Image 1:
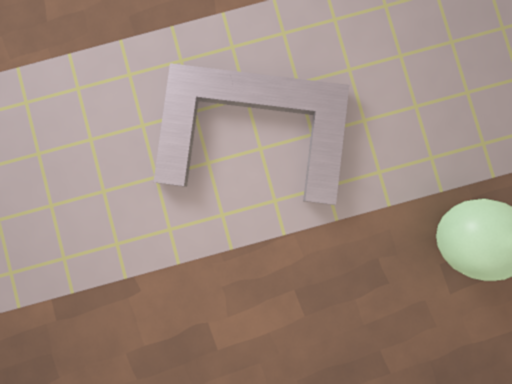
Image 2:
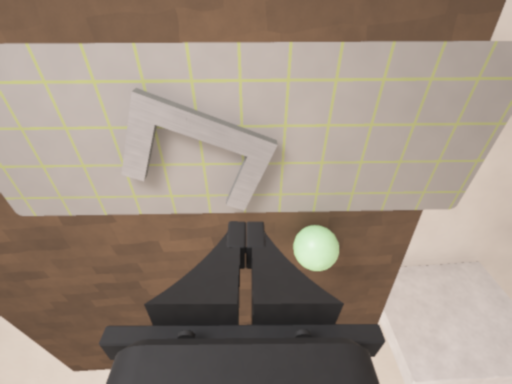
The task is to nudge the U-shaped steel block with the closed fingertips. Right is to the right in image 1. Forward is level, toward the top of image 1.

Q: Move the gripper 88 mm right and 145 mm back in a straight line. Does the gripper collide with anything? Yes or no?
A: No
